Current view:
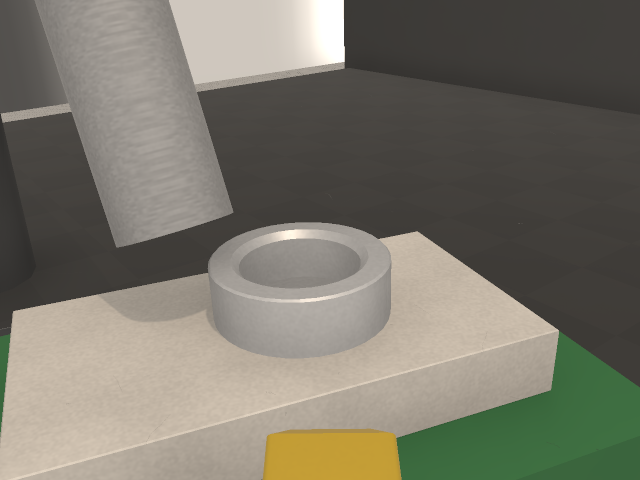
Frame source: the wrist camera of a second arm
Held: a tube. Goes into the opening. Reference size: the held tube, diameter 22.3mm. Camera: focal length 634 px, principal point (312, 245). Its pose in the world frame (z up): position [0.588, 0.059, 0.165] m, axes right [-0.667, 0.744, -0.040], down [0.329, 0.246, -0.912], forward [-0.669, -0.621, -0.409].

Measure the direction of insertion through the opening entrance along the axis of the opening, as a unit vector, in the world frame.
[0.00, 0.00, -1.00]
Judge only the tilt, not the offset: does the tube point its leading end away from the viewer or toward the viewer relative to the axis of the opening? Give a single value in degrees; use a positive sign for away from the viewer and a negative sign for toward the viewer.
-18
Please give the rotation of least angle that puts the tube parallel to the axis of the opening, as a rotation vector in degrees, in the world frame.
[-21, 3, 0]
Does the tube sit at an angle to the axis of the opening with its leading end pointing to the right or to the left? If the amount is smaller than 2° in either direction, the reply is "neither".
Right
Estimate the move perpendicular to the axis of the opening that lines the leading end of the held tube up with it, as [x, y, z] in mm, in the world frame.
[-12.9, 19.3, 0.0]
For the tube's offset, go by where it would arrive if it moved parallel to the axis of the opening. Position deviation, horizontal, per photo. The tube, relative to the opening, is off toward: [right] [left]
Left
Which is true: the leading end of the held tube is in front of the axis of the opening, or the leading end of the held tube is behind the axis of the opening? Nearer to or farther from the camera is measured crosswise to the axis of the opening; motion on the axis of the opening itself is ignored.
Behind
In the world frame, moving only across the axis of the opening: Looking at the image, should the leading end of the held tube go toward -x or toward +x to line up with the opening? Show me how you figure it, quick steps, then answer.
Move to the right ≈ 22.2 mm, along [-0.77, 0.64, 0.00]
Move away from the viewer ≈ -6.5 mm, along [-0.64, -0.77, 0.00]
x: 22.2 × -0.77 + -6.5 × -0.64 = -12.9 mm
=> -x
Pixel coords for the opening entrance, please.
(299, 255)
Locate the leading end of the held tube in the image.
(175, 229)
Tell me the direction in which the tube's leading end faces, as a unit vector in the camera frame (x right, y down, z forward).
[0.28, 0.95, 0.12]
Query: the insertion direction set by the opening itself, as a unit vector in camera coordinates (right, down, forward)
[0.04, 0.91, 0.41]
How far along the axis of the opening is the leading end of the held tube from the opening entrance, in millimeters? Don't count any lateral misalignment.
4.9 mm
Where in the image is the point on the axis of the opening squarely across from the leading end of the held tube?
(298, 231)
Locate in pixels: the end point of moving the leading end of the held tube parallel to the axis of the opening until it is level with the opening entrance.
(179, 253)
